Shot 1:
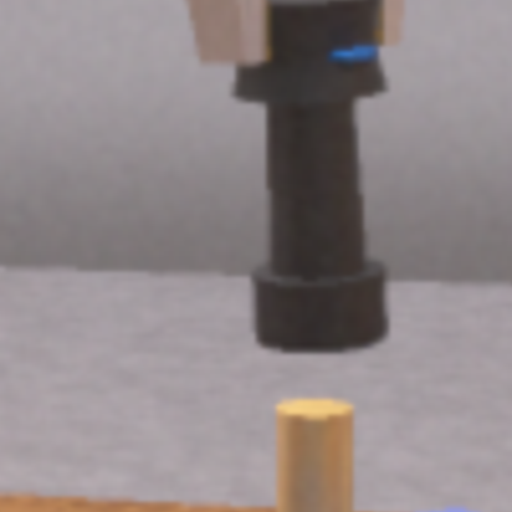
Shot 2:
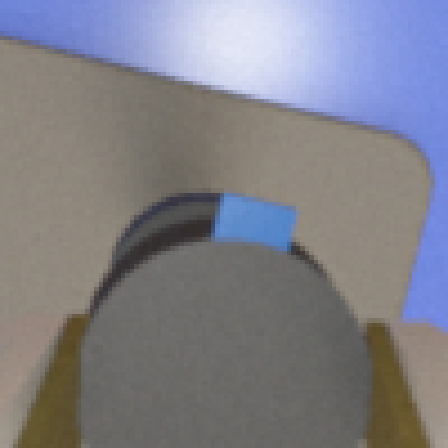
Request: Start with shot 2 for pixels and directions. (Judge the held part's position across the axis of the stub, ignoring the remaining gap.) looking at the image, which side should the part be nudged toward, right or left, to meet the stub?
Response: left
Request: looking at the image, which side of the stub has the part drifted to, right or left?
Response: right
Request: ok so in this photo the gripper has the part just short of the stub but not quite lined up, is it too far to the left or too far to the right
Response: too far to the right
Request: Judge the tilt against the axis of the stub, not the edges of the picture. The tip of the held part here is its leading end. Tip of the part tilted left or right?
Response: Left
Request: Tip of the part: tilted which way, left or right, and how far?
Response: 3.7° to the left
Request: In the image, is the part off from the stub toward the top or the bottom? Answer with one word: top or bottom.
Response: top
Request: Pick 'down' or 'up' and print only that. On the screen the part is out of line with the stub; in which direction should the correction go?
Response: down
